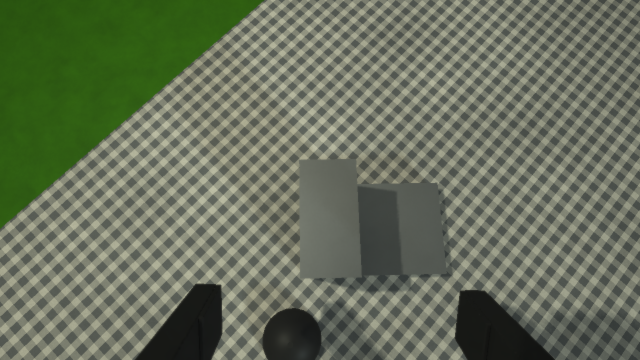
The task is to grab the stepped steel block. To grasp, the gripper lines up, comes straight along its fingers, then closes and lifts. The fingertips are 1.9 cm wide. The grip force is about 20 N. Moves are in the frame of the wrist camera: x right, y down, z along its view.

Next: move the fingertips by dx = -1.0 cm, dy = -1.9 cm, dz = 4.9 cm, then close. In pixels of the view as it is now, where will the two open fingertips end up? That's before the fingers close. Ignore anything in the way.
[229, 234] and [398, 239]

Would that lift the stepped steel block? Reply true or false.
true
